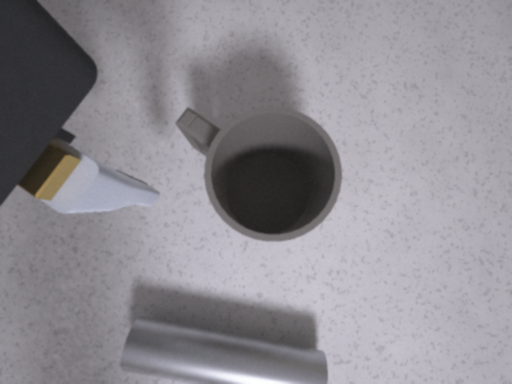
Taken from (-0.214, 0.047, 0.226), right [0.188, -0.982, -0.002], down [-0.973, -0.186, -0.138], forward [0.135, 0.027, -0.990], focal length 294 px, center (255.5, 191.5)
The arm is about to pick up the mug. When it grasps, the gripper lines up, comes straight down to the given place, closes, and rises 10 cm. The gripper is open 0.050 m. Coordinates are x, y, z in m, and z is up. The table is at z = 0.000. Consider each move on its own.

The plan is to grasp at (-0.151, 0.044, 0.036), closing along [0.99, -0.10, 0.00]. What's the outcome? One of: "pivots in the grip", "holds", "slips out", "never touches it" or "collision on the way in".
holds

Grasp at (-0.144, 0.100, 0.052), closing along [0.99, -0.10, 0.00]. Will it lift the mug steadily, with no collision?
No

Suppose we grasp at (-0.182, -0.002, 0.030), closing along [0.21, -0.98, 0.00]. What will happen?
It's held firmly, and lifts cleanly.

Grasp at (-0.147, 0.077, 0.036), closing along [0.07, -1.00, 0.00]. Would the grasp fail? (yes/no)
yes

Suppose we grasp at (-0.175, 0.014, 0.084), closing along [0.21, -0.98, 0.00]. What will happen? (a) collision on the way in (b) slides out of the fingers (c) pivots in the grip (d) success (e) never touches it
e

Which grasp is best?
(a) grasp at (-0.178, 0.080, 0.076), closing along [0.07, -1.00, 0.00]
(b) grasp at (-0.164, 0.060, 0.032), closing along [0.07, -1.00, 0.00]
(a)
